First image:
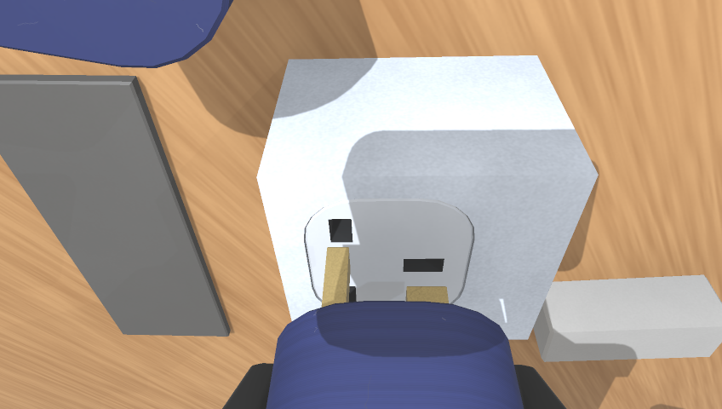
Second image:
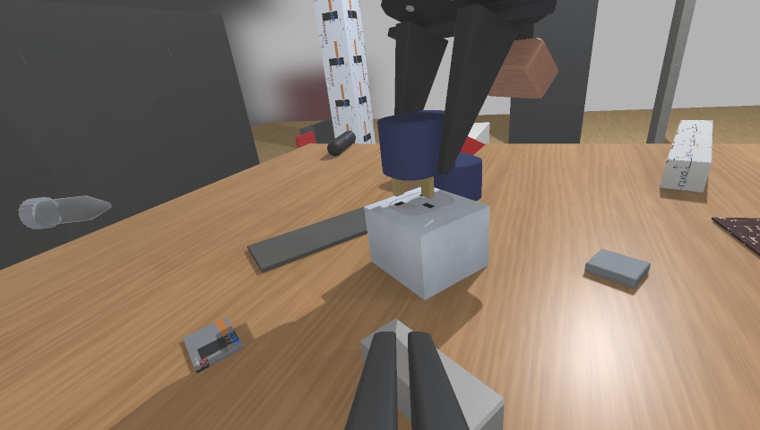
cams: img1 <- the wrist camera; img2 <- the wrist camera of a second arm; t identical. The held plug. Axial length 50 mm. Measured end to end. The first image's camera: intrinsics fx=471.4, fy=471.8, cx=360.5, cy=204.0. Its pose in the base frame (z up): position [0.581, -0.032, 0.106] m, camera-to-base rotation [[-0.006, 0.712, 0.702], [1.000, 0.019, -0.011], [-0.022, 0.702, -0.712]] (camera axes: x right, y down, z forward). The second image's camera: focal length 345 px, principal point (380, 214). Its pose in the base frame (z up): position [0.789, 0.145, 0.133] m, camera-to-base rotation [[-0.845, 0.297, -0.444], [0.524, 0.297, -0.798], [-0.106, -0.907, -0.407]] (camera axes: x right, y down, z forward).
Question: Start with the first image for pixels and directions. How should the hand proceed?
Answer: It's lined up and straight, so guide it straight in.
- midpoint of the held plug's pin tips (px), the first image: (388, 290)
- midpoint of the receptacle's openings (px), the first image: (388, 265)
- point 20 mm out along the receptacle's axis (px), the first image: (390, 352)
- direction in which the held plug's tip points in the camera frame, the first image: [0.02, -0.70, 0.71]
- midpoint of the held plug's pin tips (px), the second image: (420, 193)
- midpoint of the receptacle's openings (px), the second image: (421, 202)
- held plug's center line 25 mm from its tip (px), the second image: (418, 156)
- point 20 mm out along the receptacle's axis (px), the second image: (419, 174)
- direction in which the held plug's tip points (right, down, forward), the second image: [0.11, 0.91, 0.41]
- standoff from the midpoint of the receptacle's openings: 6.4 mm
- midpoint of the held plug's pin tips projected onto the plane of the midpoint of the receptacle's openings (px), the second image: (420, 202)
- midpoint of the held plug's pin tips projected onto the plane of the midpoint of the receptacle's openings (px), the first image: (388, 265)
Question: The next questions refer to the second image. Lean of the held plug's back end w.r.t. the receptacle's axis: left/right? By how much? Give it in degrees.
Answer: 0 degrees
